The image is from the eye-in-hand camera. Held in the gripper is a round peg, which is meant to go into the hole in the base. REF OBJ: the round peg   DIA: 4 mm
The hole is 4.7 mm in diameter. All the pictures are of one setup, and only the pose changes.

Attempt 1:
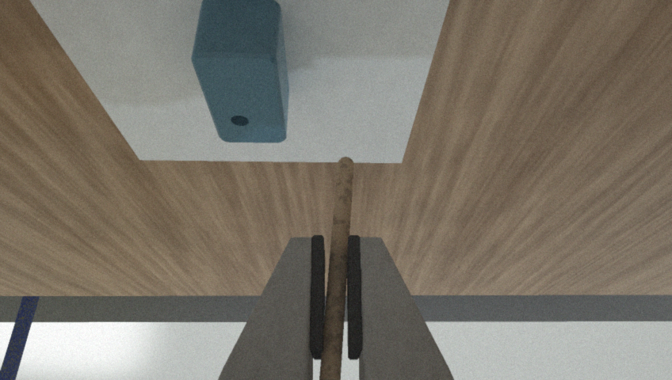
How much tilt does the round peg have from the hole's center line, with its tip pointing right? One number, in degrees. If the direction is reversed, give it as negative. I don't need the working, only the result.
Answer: +5
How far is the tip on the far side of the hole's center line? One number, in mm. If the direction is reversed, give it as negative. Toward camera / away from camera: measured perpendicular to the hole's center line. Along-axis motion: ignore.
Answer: -6.4
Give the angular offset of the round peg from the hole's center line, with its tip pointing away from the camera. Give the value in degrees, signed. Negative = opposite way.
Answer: +3
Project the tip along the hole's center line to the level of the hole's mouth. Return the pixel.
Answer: (345, 113)

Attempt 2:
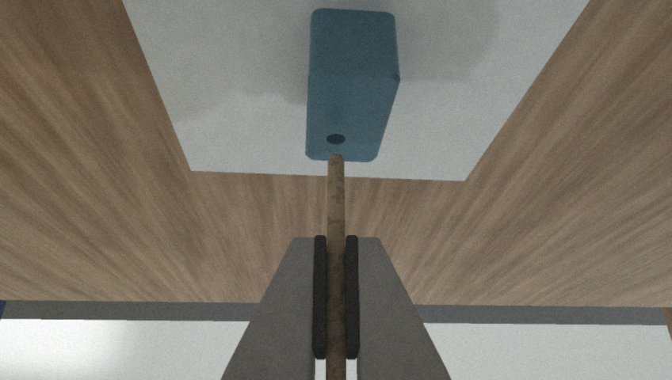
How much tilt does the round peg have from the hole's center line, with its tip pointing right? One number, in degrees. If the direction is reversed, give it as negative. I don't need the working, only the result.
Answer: 0
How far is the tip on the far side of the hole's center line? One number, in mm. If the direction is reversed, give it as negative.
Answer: 0.0
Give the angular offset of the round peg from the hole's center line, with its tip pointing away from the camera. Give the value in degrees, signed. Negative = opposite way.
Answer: 0
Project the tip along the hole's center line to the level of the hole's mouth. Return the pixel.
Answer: (335, 139)

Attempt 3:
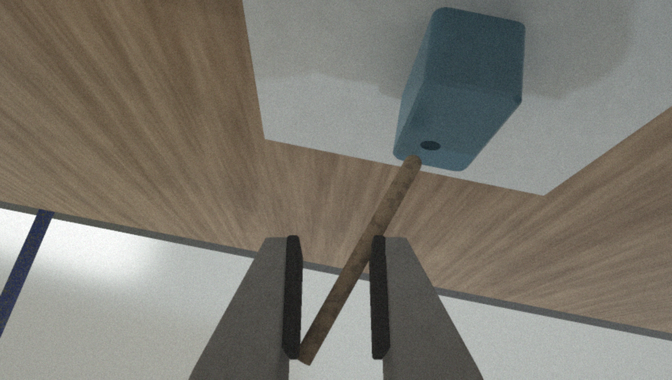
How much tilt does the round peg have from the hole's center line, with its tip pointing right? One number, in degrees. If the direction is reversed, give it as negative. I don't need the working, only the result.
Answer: +20
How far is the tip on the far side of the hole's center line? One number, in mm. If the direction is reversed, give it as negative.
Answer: -1.4
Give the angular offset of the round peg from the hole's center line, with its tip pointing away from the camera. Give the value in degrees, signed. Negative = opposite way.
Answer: -8
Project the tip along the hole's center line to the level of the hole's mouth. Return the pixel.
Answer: (419, 141)
